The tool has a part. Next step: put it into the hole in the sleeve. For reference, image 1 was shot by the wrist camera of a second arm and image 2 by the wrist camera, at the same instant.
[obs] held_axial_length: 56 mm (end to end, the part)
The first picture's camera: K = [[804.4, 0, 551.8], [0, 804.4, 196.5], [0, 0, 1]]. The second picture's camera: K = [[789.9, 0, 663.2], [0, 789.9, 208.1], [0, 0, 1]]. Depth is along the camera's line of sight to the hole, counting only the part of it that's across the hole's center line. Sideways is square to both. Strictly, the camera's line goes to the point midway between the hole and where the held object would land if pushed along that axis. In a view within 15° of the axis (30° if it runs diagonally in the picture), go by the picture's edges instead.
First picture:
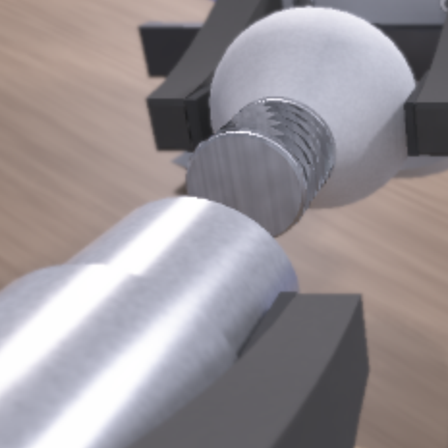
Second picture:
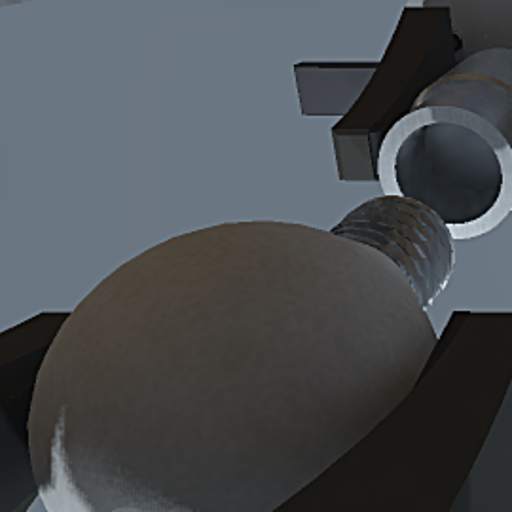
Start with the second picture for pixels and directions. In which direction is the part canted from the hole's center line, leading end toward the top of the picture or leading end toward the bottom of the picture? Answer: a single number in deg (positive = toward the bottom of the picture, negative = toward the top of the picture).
0
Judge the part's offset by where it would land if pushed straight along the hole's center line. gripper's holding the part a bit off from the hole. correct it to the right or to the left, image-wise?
to the right
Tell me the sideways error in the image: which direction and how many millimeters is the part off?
Left, 2 mm
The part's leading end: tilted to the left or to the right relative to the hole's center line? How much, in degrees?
right, 3°
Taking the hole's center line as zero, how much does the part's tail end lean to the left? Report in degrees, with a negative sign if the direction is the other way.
+3
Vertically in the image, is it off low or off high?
Low
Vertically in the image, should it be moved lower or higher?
Higher
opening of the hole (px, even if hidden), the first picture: (201, 289)
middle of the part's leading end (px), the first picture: (244, 190)
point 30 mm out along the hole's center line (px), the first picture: (290, 191)
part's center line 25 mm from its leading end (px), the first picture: (297, 132)
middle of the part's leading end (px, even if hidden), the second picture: (401, 246)
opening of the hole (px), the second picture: (448, 174)
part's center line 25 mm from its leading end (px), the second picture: (320, 333)
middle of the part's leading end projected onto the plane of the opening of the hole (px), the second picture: (438, 199)
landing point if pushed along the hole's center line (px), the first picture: (177, 254)
